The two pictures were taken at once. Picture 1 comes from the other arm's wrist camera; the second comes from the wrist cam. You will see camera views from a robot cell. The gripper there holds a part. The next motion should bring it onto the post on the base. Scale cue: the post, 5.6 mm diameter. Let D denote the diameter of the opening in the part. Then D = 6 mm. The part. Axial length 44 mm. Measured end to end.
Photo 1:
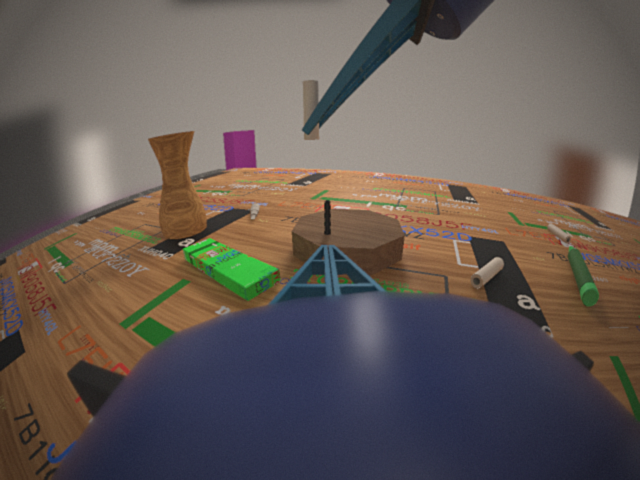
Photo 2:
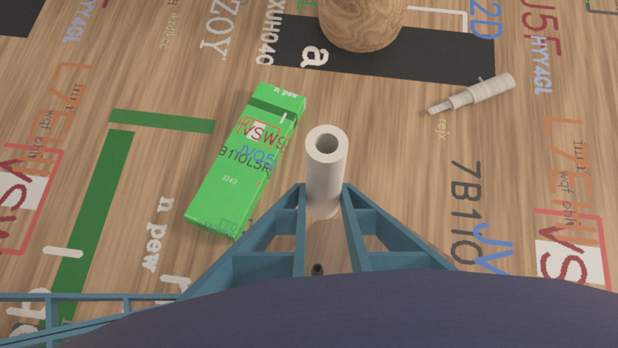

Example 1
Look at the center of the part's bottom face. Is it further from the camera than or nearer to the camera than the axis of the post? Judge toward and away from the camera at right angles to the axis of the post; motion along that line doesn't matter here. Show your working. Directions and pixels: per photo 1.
Photo 1: leading end at (311, 139), post at (327, 200)
Photo 2: leading end at (322, 204), post at (317, 268)
Let g be the gap along the axis, d the offset away from photo 1's camera, and s the offset to the right in photo 1
s ≈ -10.8 mm
In photo 1 it looks 45.4 mm out along the axis: 0.97 g + 0.26 d + 0.01 s = 45.4
In photo 2 it looks 0.0 mm across the axis (right is positive): 0.94 d + 0.33 s = 0.0
Solving: g = 45.9 mm, d = 3.8 mm
Final answer: further

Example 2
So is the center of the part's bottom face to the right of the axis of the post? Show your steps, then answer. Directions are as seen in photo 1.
Leading end at (311, 139), post at (327, 200)
Gap along the axis ≈ 46.1 mm
Pushed straight on, it lands at (313, 199)
Its miss has a component of 14.2 px to the left
Scale that way ≈ 1.31 px/mm
Offset = 14.2 / 1.31 = 10.8 mm
Final answer: no
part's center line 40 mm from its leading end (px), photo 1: (310, 86)
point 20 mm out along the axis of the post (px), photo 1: (327, 174)
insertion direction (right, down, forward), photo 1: [0.02, 0.92, 0.40]
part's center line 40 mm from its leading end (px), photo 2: (326, 150)
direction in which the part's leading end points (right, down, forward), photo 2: [0.00, 0.42, 0.91]
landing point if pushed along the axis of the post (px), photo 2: (319, 242)

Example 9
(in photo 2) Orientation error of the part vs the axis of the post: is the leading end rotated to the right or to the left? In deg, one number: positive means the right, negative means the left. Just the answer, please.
0

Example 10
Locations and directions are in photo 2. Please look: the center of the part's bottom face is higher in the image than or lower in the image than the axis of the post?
higher
